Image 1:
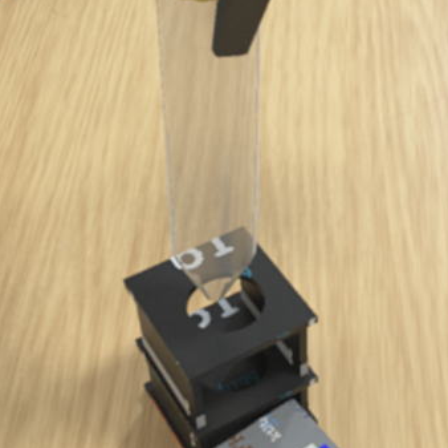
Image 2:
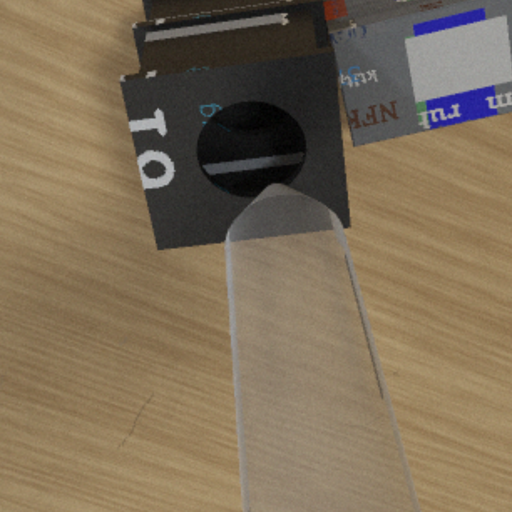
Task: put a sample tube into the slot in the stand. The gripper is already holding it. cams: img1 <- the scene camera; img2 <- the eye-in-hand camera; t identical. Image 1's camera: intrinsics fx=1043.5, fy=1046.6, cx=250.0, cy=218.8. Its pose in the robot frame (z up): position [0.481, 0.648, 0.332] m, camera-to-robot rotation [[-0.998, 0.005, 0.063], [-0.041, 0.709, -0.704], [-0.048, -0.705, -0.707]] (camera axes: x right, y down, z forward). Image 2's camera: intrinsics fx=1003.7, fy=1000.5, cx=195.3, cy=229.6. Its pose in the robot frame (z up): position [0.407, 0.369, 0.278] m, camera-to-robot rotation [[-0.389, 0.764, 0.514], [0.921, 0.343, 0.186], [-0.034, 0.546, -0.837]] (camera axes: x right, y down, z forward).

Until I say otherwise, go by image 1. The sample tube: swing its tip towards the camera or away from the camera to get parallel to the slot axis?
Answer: towards
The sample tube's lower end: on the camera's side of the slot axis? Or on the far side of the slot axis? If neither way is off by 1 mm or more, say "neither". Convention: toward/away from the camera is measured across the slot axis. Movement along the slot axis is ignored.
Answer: camera's side
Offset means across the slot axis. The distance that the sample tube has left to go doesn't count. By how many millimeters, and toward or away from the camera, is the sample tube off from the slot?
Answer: 7.0 mm toward the camera.
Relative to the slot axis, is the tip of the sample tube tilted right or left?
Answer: left
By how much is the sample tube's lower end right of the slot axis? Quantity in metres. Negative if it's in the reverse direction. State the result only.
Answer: -0.0034
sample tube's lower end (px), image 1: [214, 293]
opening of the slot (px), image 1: [225, 301]
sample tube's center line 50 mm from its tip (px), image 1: [212, 183]
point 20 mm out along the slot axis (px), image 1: [221, 261]
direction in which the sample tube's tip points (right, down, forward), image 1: [-0.01, 0.69, 0.73]
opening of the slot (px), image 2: [251, 150]
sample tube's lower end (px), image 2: [276, 195]
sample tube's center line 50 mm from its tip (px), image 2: [297, 319]
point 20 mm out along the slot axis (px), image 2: [252, 193]
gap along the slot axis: 0.0125 m
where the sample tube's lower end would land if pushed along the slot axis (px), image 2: [274, 169]
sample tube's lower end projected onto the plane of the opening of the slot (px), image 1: [217, 318]
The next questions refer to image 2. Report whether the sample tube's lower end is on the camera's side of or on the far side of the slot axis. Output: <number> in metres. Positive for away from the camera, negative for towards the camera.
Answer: 0.0055
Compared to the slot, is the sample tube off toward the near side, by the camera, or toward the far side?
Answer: Toward the far side, 5.5 mm.
